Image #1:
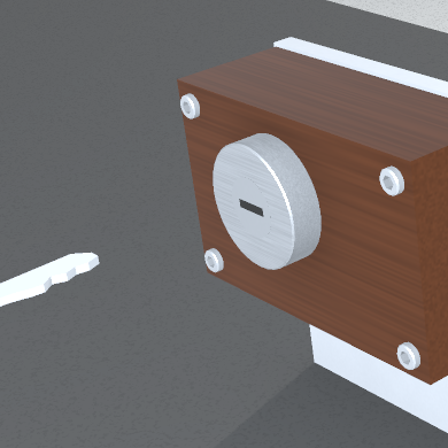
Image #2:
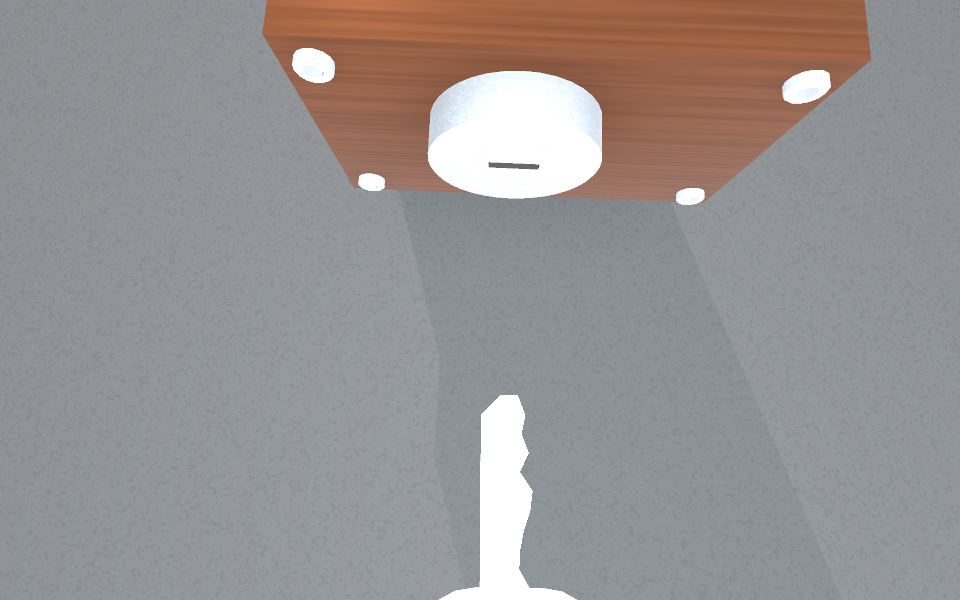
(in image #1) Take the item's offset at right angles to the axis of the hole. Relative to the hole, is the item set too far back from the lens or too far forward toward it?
Too far forward toward the lens, 2 mm.
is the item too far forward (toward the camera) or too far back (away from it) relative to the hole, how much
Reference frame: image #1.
too far forward, 2 mm
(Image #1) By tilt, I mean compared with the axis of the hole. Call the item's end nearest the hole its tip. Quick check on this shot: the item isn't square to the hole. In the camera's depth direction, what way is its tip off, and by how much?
Away from the camera, 2°
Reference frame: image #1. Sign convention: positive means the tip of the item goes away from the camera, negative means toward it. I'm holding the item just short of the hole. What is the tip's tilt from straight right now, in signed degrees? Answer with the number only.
2
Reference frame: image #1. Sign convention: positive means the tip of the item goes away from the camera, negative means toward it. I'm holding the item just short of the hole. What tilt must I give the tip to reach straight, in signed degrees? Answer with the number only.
-2
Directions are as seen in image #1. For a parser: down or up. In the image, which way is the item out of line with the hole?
up
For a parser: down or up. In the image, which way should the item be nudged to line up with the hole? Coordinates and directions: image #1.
down
